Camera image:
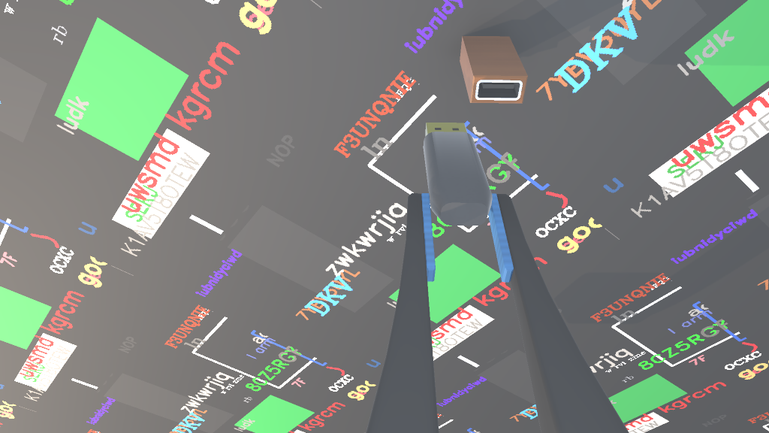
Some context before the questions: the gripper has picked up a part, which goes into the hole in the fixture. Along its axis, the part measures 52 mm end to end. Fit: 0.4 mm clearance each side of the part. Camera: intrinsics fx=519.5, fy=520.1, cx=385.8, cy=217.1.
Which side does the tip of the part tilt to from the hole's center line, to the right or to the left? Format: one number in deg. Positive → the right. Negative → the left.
-2

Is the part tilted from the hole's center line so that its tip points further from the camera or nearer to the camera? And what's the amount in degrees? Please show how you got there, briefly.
Tip at [444, 129]
50 mm back along its center line: [462, 209]
If it were straight, that would be at [461, 235]
The difference has a component of 23.5 px nearer to the camera
At about 3.22 px/mm, that's 23.5 / 3.22 = 7.3 mm
Its back end leans asin(7.3 / 50) = 8° that way, so its tip points further from the camera
So: Further, 8°

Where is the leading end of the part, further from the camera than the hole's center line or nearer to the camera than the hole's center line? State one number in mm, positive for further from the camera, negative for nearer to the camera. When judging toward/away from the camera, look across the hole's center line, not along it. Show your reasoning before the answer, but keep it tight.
Tip at [444, 129], hole at [498, 90]
Gap along the axis ≈ 7.8 mm
Pushed straight in, it lands at [442, 116]
Its miss has a component of 10.3 px further from the camera
Scale that way ≈ 2.79 px/mm
Offset = 10.3 / 2.79 = 3.7 mm
So: 3.7
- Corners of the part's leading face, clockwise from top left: [425, 122], [464, 122], [463, 136], [425, 135]
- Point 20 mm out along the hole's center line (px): [509, 122]
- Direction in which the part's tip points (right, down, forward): [0.01, -0.52, 0.86]
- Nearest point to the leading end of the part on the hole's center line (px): [502, 102]
